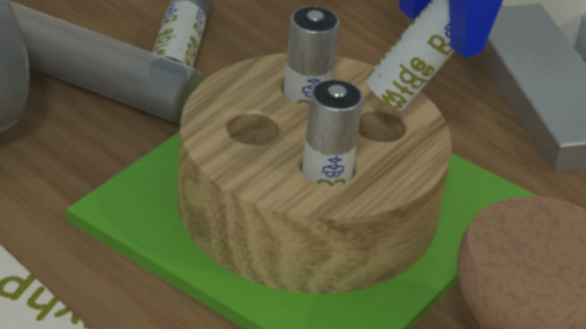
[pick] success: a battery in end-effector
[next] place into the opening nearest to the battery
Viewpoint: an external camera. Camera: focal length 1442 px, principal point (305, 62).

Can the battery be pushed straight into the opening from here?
No. Tilt the battery's top 31° left and 16° toward the camera, pivoting on its tip. Then slide it straight in.

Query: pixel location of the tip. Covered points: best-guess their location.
(384, 94)

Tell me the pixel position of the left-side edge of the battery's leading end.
(364, 79)

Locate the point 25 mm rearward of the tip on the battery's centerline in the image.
(438, 30)

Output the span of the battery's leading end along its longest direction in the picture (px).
49 px

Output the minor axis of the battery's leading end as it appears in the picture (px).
14 px

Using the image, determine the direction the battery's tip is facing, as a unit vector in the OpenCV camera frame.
[-0.61, 0.74, 0.30]

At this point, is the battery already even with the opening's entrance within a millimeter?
No

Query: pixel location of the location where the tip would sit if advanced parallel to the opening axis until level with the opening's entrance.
(379, 124)

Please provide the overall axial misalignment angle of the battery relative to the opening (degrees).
34°
